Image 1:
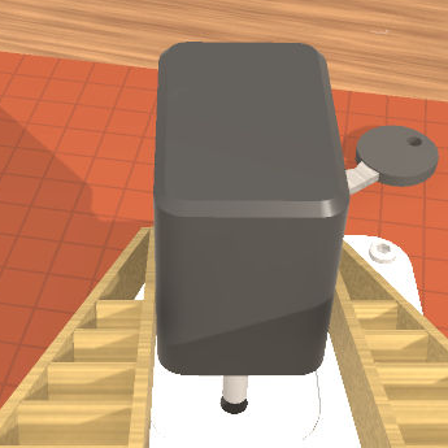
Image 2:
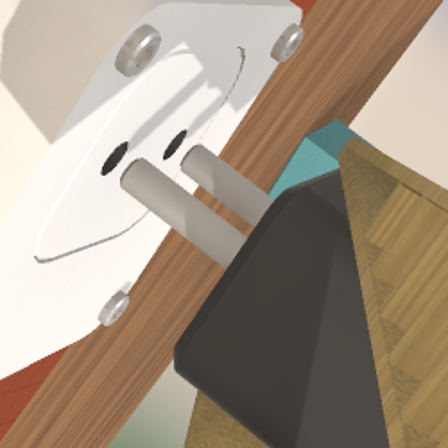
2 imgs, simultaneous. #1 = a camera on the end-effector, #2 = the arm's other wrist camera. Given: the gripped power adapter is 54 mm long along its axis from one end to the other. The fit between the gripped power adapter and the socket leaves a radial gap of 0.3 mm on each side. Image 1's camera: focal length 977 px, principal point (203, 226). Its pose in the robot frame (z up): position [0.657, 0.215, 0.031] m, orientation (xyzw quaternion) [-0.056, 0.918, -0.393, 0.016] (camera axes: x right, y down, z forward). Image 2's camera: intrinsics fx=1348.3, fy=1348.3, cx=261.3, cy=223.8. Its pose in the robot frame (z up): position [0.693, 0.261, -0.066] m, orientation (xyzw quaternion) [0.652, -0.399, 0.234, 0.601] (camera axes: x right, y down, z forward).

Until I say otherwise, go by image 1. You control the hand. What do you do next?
It's lined up and straight, so slide it straight in.
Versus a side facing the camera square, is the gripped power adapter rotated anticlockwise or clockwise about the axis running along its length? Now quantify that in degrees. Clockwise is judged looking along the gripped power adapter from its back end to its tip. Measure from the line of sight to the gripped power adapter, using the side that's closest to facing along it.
5 degrees anticlockwise
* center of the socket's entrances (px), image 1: (232, 360)
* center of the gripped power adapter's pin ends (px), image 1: (232, 352)
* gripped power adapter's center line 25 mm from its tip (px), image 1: (238, 256)
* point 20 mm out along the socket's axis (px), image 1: (236, 286)
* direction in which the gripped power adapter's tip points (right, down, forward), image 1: [-0.02, 0.72, 0.69]
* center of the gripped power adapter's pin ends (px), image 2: (160, 162)
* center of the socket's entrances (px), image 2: (146, 151)
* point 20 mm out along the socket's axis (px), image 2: (273, 248)
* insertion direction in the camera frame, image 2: [-0.78, -0.60, 0.17]
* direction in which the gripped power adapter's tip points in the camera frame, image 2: [-0.78, -0.60, 0.17]
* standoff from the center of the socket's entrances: 2.3 mm
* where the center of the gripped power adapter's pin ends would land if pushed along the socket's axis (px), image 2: (146, 151)
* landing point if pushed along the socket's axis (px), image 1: (232, 360)
